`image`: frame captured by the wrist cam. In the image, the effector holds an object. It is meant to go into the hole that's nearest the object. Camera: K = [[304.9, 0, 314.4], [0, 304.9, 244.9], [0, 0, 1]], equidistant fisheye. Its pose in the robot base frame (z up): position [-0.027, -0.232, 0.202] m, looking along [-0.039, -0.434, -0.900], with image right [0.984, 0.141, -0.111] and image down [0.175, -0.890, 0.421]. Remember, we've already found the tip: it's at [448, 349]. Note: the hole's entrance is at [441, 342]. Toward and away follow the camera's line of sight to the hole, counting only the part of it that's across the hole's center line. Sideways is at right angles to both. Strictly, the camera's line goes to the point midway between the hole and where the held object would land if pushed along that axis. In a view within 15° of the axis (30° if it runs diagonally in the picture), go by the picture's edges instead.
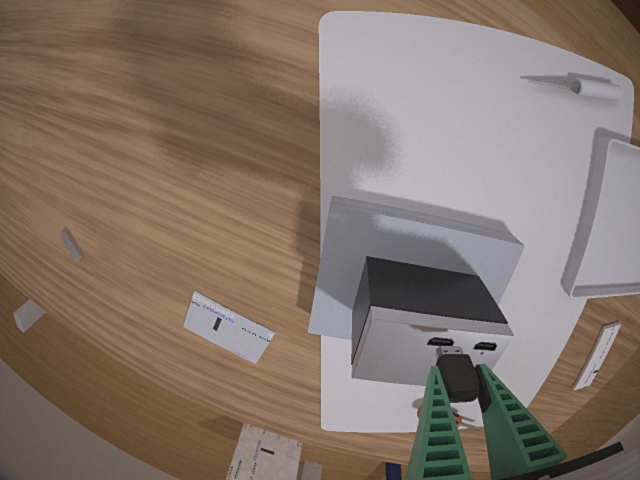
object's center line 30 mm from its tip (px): [462, 393]
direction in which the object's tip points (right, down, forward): [0.13, -0.37, 0.92]
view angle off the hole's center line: 46 degrees
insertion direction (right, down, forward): [0.11, -0.42, 0.90]
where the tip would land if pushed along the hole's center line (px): [444, 335]
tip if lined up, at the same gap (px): [445, 356]
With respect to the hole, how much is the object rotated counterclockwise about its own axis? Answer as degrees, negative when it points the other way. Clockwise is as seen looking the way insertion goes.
+9
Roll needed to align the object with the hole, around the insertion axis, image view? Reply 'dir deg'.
cw 9
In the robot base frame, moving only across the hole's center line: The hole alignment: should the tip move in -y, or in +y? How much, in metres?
-y, 0.0050 m
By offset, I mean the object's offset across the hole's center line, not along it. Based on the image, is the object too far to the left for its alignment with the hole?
No
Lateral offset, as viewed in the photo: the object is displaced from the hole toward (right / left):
Right
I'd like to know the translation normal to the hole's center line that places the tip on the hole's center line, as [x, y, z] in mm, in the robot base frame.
[0.5, -5.0, 0.0]
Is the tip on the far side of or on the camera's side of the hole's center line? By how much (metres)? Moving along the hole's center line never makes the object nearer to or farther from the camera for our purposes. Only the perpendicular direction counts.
camera's side, 0.0043 m
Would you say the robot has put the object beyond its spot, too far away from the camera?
No
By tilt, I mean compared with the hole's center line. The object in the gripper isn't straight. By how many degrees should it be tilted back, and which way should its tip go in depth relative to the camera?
3°, tip toward the camera
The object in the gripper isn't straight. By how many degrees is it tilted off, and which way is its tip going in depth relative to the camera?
3°, tip away from the camera
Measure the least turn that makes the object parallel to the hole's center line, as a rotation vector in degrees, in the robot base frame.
[3, 2, 0]
